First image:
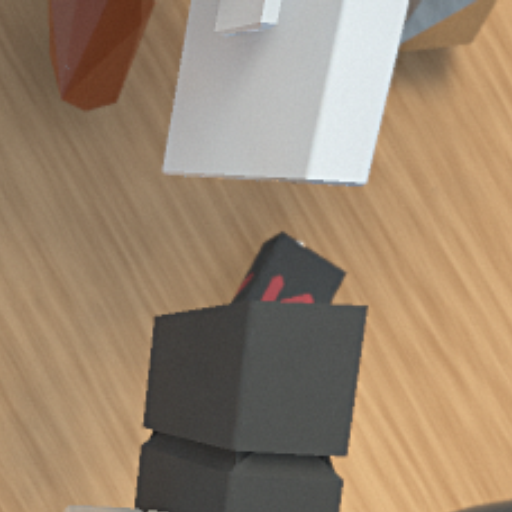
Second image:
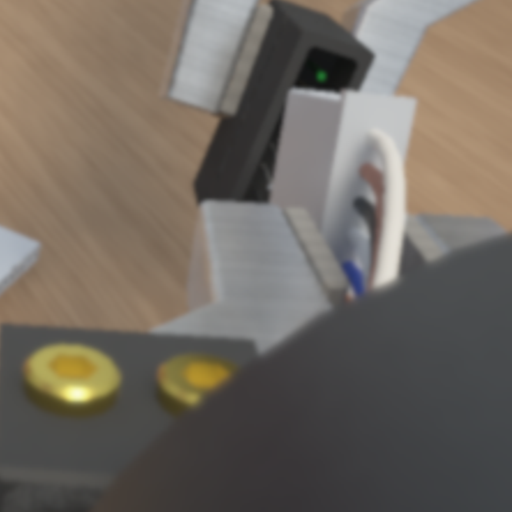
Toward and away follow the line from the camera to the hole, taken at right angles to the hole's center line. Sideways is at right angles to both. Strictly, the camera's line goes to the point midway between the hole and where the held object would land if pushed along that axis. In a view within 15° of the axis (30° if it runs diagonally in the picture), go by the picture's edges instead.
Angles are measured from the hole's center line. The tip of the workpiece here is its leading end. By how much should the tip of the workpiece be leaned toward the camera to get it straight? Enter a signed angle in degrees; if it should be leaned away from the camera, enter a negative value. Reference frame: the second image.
8°
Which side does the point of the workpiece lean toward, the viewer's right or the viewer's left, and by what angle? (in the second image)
The viewer's left, 7°
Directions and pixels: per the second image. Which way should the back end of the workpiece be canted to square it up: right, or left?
It should be canted left.
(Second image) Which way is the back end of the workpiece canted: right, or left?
It's canted right.
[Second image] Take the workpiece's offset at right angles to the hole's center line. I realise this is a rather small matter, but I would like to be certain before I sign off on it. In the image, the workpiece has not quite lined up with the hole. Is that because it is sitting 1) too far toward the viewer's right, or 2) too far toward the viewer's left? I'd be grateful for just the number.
2
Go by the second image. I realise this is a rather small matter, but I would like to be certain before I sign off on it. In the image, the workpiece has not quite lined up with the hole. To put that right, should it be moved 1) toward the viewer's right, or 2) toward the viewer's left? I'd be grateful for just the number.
1
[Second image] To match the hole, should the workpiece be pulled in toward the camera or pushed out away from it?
Pulled in
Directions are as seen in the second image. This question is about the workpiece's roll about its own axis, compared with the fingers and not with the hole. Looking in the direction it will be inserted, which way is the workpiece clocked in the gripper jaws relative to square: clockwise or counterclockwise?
Clockwise
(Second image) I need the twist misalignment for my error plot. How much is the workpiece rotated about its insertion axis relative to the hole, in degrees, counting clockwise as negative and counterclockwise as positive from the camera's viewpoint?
12°
